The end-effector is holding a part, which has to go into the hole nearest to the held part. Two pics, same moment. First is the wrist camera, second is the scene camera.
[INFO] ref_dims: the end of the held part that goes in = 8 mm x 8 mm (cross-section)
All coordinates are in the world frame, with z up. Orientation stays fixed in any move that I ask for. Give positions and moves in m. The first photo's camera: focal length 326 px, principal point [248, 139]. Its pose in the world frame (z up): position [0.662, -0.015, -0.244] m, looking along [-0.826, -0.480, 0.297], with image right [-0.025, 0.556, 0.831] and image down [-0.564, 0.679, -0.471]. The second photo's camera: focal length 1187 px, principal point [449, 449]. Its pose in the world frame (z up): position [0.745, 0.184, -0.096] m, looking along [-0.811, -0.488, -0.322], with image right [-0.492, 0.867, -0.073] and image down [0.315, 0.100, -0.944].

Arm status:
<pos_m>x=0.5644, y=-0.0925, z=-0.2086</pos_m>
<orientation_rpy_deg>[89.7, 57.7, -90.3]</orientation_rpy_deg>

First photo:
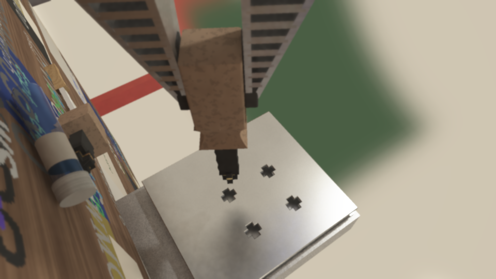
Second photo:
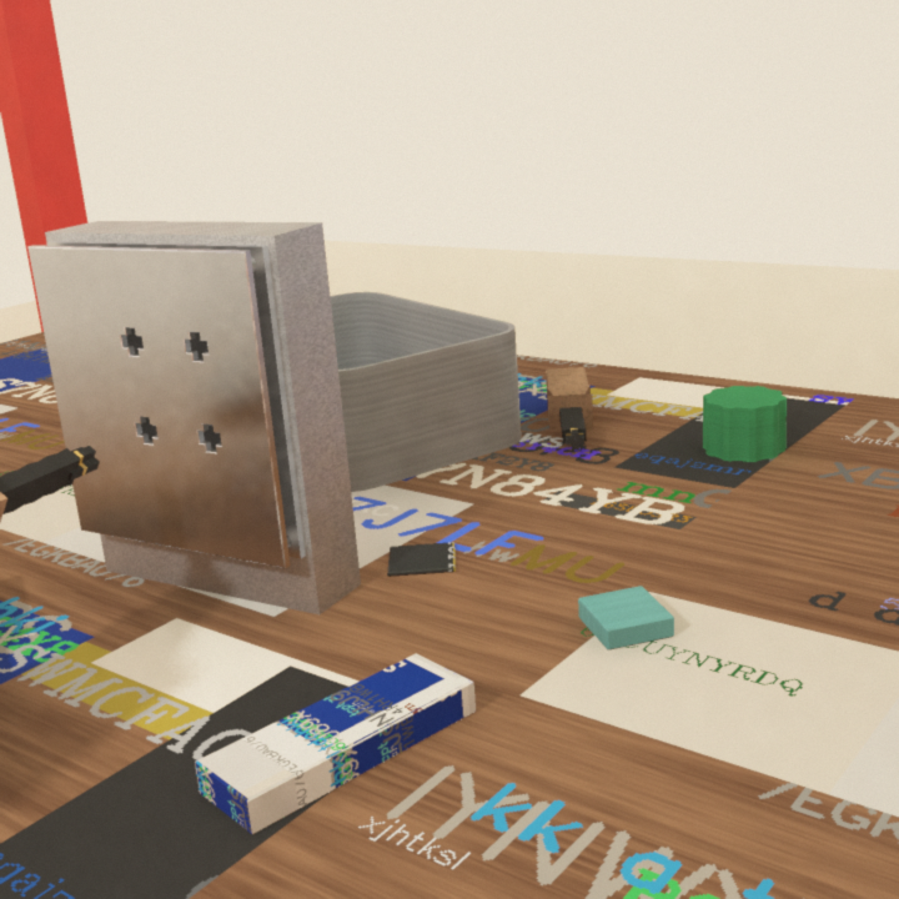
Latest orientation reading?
[89.7, 57.7, -90.3]

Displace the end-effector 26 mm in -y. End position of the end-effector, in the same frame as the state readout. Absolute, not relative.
x=0.5644, y=-0.1185, z=-0.2086
